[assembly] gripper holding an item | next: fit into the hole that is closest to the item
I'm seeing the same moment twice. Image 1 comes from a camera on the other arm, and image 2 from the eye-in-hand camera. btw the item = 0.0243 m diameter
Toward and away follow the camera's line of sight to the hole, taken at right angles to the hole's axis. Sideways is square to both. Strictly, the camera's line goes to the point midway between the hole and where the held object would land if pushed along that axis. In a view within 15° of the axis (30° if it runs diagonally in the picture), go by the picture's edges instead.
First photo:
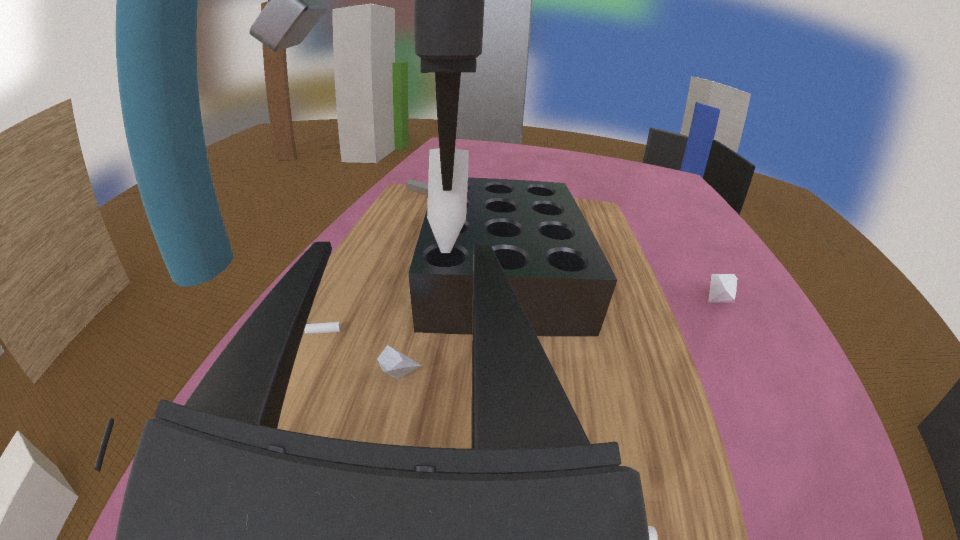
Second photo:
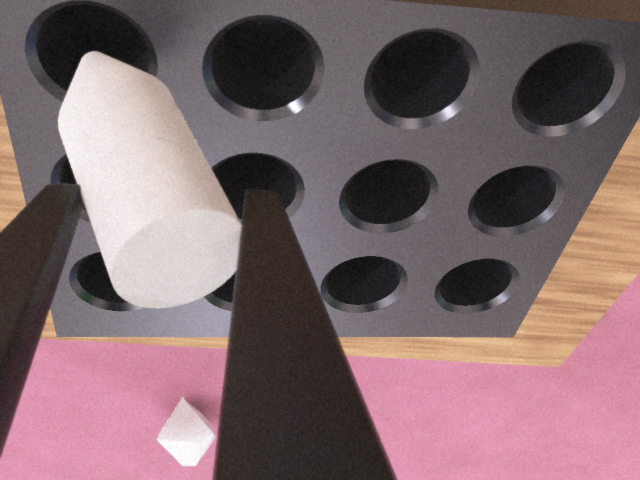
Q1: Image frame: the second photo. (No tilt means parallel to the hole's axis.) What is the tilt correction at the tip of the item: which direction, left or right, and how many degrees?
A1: Right, 19°
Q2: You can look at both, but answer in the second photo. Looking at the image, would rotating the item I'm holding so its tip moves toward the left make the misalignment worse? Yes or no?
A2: Yes
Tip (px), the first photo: (445, 252)
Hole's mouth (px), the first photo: (445, 254)
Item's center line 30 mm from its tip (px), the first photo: (447, 205)
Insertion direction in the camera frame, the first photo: [-0.04, 0.82, 0.57]
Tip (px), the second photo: (94, 63)
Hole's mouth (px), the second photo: (92, 60)
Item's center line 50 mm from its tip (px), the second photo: (157, 207)
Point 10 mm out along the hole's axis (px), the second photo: (86, 84)
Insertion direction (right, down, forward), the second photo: [-0.10, -0.72, 0.69]
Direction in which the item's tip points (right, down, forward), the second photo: [-0.43, -0.69, 0.58]
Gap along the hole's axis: 1 mm
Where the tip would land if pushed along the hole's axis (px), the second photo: (94, 60)
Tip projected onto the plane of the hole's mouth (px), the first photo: (445, 253)
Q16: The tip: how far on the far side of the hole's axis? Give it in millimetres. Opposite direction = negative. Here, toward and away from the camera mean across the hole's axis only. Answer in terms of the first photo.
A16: 0
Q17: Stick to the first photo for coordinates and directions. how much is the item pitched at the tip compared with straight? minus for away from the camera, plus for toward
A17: +20°
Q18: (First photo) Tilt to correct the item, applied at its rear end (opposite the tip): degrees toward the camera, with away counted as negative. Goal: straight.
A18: 20°
